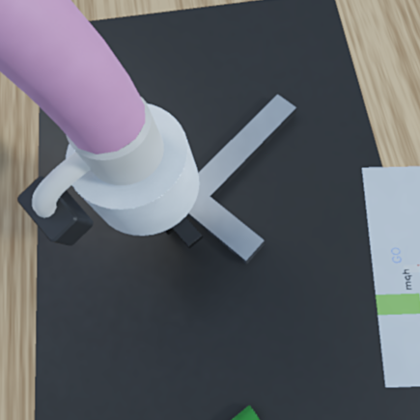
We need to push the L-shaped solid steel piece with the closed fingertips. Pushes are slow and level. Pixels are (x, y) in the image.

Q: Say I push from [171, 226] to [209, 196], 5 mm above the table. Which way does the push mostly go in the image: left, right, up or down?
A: right

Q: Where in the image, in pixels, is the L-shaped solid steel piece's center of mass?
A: [234, 176]

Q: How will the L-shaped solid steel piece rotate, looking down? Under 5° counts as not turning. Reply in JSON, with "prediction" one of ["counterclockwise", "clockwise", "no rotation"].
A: {"prediction": "no rotation"}
